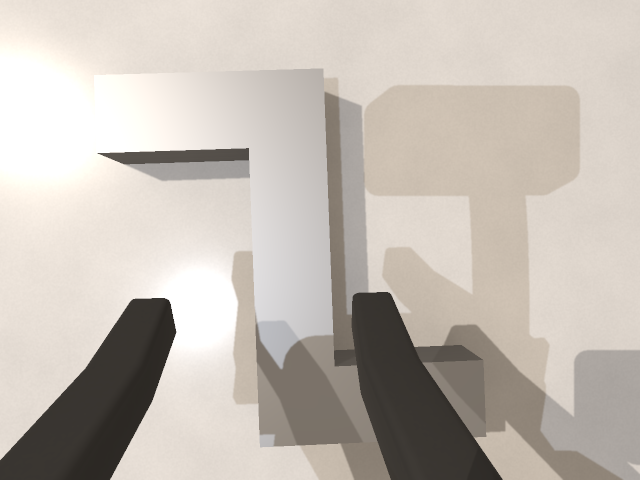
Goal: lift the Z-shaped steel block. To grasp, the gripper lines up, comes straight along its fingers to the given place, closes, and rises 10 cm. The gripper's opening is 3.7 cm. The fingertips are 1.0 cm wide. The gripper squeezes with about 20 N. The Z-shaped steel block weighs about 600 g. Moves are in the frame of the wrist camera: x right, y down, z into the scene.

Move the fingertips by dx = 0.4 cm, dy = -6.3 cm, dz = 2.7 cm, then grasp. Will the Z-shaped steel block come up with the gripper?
No.

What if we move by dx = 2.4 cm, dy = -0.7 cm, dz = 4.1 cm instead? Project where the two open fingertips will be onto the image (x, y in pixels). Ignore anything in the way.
[298, 271] and [423, 268]
